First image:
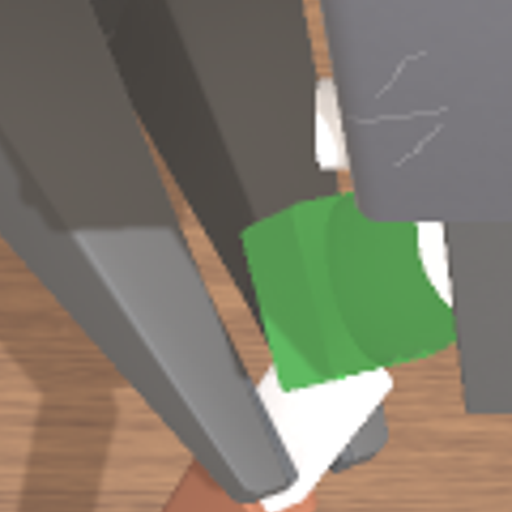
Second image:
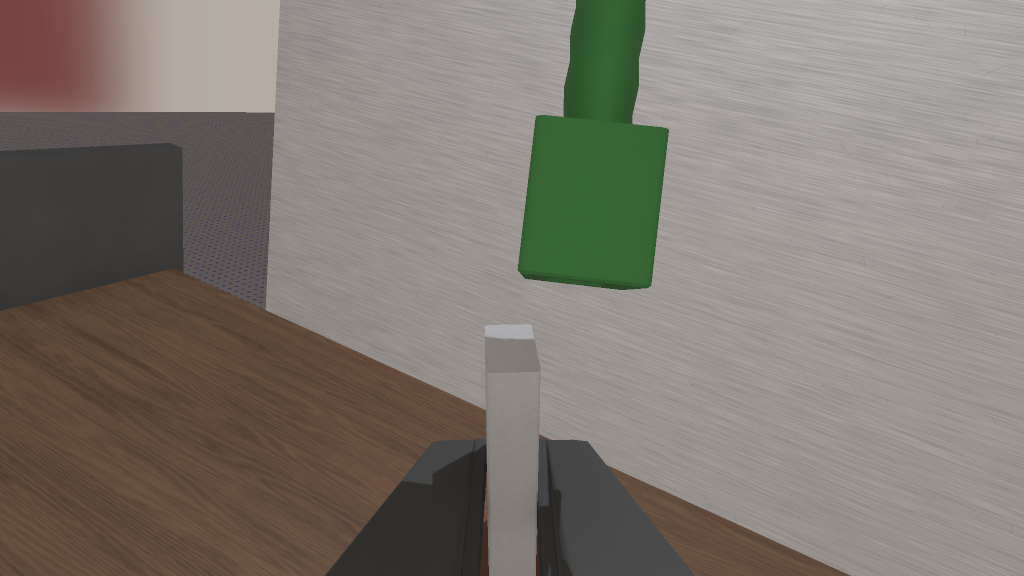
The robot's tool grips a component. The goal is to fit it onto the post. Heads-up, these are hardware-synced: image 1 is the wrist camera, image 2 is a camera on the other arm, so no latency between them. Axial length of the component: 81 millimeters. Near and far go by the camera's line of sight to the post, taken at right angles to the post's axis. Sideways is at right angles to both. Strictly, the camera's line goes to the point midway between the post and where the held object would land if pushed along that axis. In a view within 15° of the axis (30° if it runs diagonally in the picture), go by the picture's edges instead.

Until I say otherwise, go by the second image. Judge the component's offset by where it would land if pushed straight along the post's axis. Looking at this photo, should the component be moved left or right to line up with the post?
It should be moved left.

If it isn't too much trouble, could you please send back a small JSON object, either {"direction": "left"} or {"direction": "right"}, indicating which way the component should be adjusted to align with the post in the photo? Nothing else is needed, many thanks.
{"direction": "left"}

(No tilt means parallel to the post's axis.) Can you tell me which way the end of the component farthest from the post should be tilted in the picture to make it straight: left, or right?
Left

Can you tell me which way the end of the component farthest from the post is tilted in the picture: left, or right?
Right

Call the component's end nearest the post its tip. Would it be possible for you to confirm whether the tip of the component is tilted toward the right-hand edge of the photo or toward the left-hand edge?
It is tilted toward the left-hand edge.

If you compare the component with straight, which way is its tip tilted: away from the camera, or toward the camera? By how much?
Toward the camera, 23 degrees

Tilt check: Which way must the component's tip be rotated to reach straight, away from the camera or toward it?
The tip must be rotated 23° away from the camera.

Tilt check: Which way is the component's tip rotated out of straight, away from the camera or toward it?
The tip is rotated 23° toward the camera.

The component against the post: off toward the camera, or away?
toward the camera

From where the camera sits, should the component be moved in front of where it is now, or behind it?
behind

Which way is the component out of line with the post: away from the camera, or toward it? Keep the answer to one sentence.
It is out of line toward the camera.
